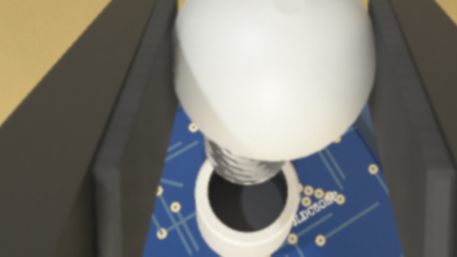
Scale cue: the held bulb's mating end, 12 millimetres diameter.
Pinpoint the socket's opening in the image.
[247, 190]
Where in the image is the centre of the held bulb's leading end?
[246, 143]
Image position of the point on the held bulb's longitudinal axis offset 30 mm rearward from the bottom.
[277, 37]
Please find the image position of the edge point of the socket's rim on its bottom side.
[247, 232]
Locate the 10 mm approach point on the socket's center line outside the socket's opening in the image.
[250, 172]
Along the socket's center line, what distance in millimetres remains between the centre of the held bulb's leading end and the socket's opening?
Can't tell exactly from nearly end-on: roughly 9 to 25 mm. A look from the side would settle it.
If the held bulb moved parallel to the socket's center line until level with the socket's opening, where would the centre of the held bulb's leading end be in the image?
[241, 186]
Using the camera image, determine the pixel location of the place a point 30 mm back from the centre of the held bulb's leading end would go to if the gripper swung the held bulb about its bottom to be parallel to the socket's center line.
[255, 60]
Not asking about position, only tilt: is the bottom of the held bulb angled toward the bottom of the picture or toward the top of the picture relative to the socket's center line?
down
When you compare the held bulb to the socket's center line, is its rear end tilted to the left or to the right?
right
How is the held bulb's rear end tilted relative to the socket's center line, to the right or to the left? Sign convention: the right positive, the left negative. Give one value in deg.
5
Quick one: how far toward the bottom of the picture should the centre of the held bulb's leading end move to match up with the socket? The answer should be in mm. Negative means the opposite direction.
0.6
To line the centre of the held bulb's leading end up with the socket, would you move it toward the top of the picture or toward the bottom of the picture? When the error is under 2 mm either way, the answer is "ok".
ok
